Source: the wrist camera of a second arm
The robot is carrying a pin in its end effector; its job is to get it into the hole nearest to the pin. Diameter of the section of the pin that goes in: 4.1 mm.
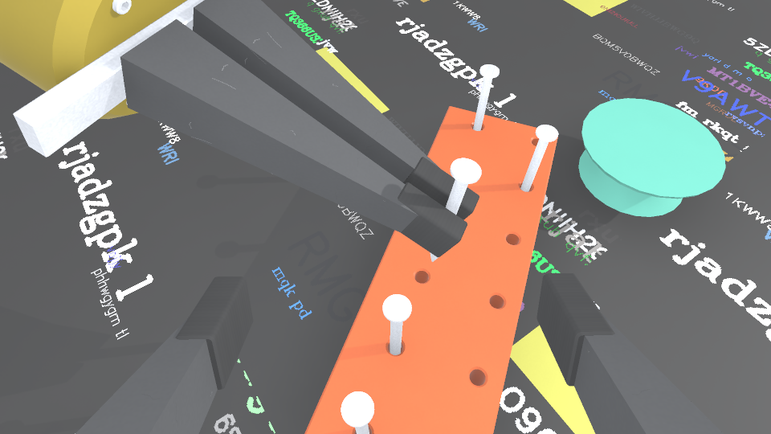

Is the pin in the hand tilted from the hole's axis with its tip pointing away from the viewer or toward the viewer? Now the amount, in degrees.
1.2 degrees toward
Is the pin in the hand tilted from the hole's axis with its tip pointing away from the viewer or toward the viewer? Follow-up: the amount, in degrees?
1.2 degrees toward
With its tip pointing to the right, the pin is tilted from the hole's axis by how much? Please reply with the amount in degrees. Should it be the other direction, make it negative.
-5.9
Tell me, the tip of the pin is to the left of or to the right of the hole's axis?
Right
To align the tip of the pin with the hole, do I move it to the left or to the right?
Left
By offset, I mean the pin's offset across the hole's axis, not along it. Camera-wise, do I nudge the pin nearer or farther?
farther
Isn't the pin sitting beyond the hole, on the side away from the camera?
No
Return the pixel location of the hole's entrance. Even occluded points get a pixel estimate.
(421, 276)
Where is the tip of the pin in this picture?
(432, 261)
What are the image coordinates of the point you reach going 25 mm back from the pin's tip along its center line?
(446, 224)
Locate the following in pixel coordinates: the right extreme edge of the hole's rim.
(428, 277)
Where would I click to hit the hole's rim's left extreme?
(414, 275)
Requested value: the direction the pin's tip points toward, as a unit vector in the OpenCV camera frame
[-0.12, 0.59, 0.80]
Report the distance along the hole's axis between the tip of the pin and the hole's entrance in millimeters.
14 mm
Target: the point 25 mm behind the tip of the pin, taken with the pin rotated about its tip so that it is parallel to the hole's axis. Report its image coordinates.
(438, 223)
